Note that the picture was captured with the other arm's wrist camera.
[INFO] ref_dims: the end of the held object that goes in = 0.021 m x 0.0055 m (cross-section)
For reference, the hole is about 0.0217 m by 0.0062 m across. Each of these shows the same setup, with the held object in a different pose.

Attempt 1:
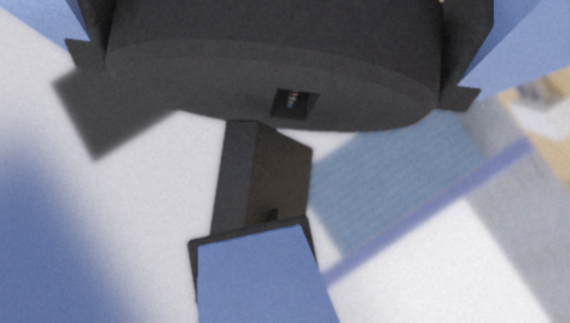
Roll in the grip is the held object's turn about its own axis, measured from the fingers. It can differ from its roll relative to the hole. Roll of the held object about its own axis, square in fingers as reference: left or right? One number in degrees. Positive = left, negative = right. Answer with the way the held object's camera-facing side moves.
30
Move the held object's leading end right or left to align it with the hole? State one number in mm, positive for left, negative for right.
-2.5
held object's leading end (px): (272, 134)
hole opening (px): (292, 106)
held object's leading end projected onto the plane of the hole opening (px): (275, 111)
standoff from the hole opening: 3.6 mm

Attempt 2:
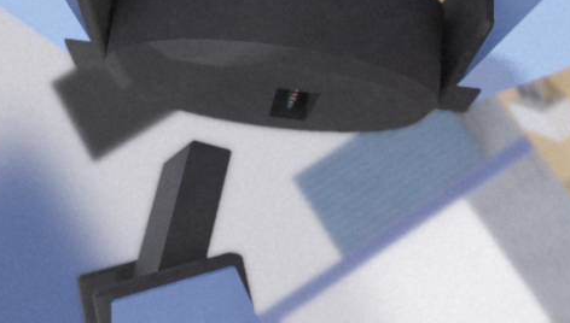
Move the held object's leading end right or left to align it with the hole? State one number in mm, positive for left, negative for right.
-13.0
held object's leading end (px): (195, 155)
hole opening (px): (292, 106)
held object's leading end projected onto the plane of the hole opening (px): (206, 84)
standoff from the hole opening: 10.3 mm

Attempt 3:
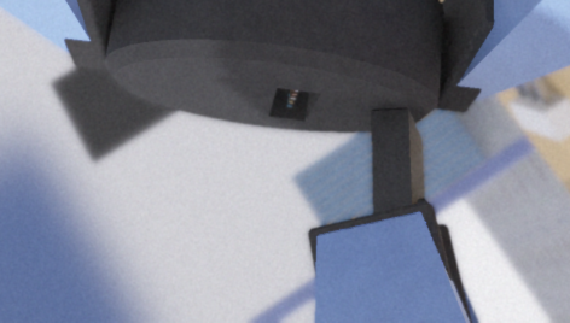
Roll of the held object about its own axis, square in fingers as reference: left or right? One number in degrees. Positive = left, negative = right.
0
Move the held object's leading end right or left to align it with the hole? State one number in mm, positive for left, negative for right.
16.6
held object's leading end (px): (398, 124)
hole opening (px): (292, 106)
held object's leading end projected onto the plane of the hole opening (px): (399, 120)
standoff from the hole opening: 0.6 mm

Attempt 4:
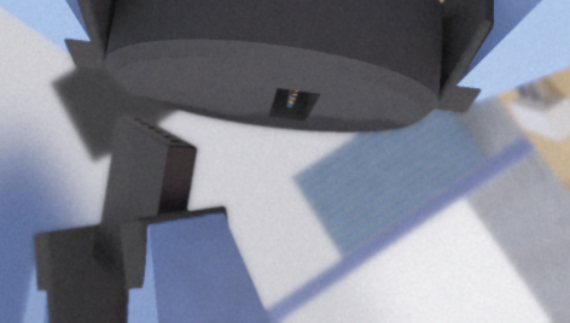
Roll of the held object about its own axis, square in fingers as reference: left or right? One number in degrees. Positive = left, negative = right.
6
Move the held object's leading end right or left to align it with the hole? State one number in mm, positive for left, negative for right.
-21.1
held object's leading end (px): (155, 130)
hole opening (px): (292, 106)
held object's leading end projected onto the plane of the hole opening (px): (159, 108)
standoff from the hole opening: 3.7 mm

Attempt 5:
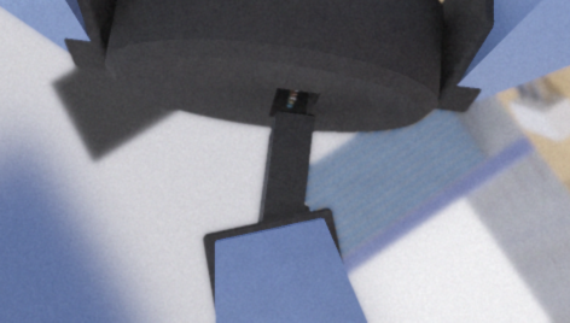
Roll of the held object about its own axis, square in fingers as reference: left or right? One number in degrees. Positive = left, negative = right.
0
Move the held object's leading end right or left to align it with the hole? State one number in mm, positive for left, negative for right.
0.0
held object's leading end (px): (290, 124)
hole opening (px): (292, 106)
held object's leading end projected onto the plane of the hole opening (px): (292, 106)
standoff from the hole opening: 2.9 mm

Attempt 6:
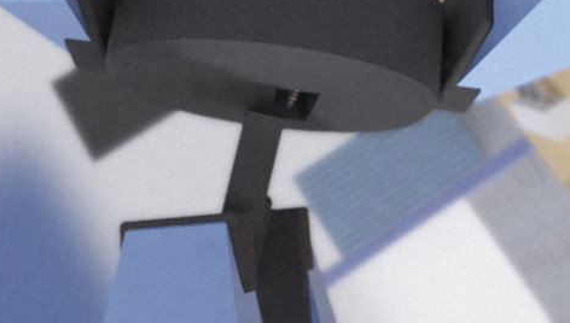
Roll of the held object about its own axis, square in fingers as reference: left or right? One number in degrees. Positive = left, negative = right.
-22
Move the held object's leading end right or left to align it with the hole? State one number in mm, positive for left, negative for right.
-4.1
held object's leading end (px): (264, 112)
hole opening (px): (292, 106)
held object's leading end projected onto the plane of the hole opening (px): (265, 98)
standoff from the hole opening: 2.3 mm
